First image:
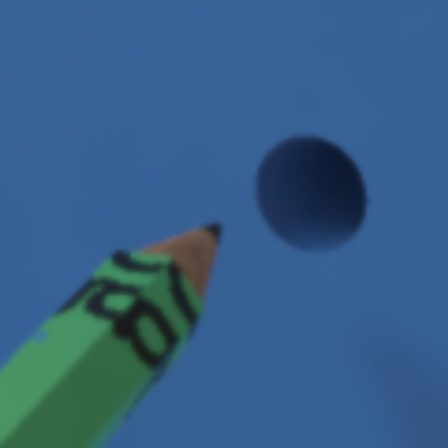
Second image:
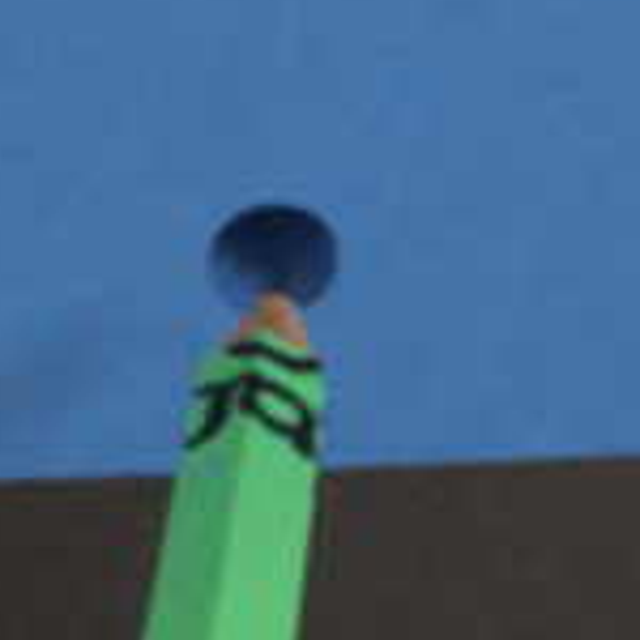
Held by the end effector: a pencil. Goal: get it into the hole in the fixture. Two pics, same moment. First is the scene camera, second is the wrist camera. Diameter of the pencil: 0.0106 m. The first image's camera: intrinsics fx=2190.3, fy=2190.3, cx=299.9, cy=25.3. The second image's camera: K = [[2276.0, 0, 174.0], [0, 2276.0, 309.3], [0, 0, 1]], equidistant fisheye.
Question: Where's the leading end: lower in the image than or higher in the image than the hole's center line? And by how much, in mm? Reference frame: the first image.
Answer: 0.7 mm lower
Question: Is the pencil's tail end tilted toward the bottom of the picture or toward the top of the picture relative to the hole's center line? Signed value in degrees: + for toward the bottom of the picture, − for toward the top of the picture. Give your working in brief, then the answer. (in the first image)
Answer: Leading end at [217, 227]
30 mm back along its center line: [64, 395]
If it were straight, that would be at [57, 330]
The difference has a component of 66.1 px toward the bottom of the picture
At about 11.94 px/mm, that's 66.1 / 11.94 = 5.5 mm
Its tail end leans asin(5.5 / 30) = 11° that way, so its leading end points toward the top of the picture
Answer: 11
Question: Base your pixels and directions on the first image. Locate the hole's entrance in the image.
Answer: [310, 194]
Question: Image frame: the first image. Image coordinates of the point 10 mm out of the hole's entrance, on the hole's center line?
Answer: [268, 222]
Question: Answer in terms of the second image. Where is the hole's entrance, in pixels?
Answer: [272, 261]
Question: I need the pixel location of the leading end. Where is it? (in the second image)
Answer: [279, 286]
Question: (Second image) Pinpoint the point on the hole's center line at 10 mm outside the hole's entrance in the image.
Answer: [284, 325]
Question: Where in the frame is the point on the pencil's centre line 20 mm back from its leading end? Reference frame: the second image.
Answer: [255, 434]
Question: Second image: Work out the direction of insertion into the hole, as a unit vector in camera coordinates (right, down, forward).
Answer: [-0.06, -0.55, 0.83]
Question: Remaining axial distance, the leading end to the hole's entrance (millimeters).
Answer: 11.2 mm
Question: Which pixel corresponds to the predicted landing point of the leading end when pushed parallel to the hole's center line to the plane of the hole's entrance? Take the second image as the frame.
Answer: [266, 215]
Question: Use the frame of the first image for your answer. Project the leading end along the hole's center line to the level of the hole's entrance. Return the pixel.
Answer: [266, 195]
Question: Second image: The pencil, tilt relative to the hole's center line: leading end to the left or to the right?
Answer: Right
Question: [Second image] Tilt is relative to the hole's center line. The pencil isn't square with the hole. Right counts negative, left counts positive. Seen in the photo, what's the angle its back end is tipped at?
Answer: 11°
